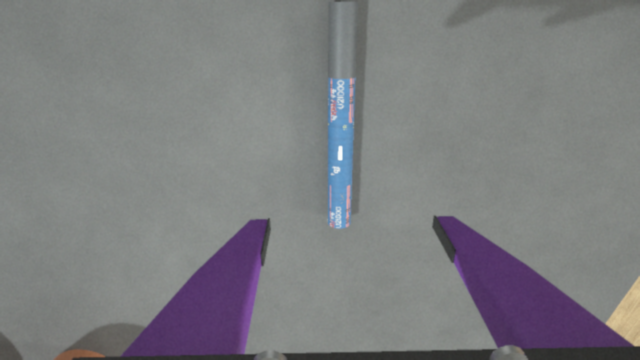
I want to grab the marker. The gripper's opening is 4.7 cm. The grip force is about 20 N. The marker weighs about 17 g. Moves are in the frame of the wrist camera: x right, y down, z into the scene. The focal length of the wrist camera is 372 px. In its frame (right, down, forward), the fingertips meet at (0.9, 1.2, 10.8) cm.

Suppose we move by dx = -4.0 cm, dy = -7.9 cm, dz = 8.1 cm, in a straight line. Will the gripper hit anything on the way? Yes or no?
No
